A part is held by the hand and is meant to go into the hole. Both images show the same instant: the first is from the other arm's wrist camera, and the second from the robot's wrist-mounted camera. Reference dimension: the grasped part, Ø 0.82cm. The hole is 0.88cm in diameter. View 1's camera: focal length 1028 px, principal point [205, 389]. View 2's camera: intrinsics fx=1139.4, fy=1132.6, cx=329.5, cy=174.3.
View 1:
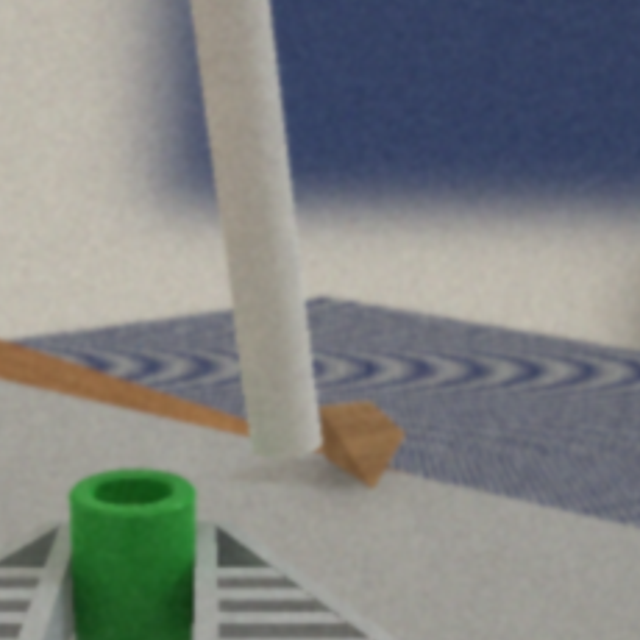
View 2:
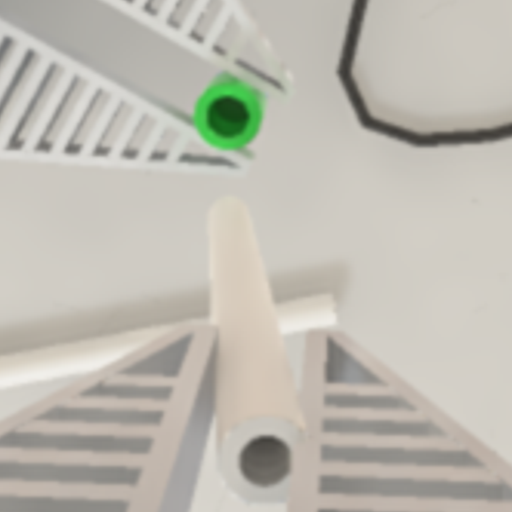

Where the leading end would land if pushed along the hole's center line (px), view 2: [229, 214]

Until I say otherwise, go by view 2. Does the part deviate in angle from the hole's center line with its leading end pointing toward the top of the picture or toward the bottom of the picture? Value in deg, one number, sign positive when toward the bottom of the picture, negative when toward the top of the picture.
+6

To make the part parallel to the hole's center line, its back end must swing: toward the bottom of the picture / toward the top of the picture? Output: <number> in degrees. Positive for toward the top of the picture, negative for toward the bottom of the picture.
-6
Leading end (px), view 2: [228, 216]
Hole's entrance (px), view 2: [227, 117]
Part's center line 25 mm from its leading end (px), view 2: [231, 237]

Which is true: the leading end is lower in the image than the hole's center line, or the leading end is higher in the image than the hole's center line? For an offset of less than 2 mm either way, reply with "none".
Lower

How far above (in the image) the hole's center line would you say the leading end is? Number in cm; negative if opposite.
-2.04
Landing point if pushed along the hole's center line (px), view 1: [286, 457]
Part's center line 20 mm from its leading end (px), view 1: [265, 279]
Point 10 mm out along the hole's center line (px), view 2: [223, 125]
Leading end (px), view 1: [286, 446]
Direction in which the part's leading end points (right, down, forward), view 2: [-0.11, -0.12, 0.99]
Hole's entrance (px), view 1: [132, 489]
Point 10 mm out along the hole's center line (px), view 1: [130, 400]
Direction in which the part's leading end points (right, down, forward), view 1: [0.14, 0.96, 0.23]
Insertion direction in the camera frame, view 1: [0.00, 0.96, 0.27]

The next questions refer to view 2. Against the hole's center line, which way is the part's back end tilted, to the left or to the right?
Right

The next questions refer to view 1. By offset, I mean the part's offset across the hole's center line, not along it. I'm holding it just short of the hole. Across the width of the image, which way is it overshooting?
To the right.
